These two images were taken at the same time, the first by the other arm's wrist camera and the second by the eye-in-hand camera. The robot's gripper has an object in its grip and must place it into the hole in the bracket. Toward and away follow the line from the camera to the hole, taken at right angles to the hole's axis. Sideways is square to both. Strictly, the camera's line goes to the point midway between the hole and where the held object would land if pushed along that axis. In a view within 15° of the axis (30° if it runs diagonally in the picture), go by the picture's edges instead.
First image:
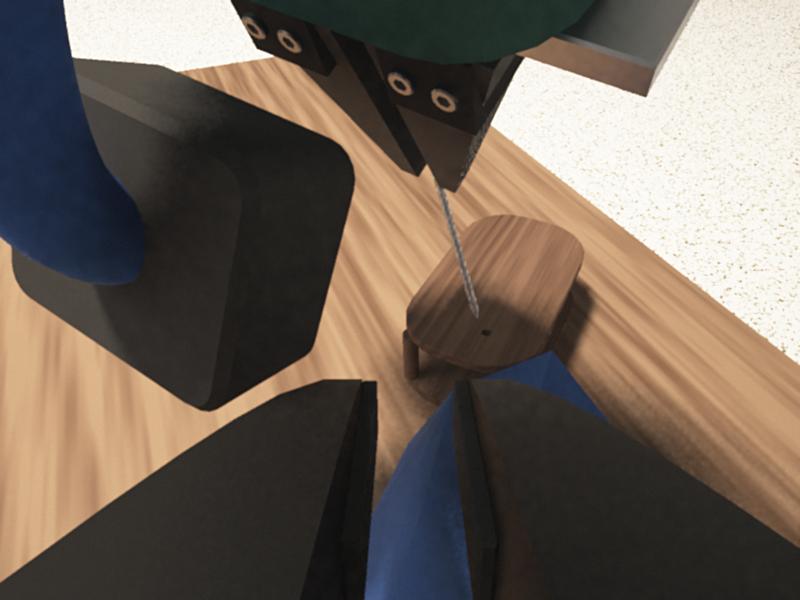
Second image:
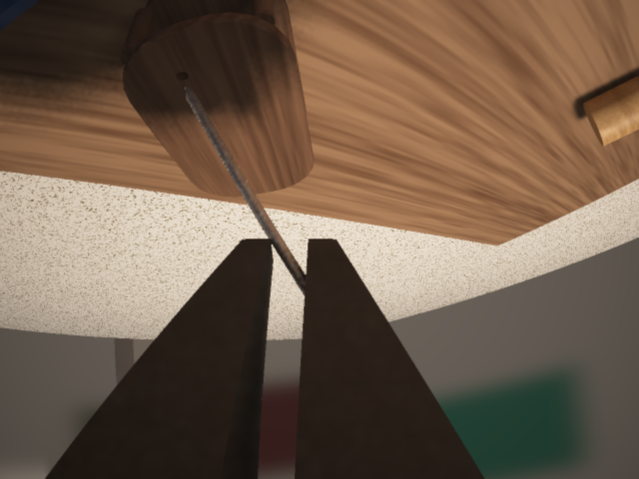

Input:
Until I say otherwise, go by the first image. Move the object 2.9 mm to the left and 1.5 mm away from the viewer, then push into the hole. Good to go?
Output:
Not yet. That move goes the wrong way. Tilt the object's tail end 19° to the right and 18° toward the viewer, pivoting on its tip. Move the object 2.9 mm to the right and 1.5 mm away from the viewer. Then slide it straight in.
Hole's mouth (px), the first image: [486, 332]
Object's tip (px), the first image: [477, 319]
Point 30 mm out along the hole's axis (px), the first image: [495, 251]
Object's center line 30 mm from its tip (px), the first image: [449, 220]
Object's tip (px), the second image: [185, 86]
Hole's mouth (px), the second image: [182, 76]
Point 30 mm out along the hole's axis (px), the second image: [171, 184]
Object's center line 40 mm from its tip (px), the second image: [275, 237]
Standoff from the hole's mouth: 6.6 mm
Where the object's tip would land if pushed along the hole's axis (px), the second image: [187, 66]
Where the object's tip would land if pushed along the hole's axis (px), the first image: [476, 335]
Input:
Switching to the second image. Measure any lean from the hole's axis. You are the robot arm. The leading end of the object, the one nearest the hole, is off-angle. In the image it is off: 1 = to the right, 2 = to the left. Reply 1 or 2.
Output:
2
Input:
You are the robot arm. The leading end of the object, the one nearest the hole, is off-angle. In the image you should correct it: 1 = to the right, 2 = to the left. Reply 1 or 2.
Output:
1
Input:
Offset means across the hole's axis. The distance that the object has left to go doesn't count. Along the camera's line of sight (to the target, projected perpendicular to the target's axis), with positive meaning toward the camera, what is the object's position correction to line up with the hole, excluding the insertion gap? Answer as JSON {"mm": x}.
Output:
{"mm": -3.1}
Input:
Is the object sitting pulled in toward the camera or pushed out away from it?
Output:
Pulled in toward the camera, 3.1 mm.
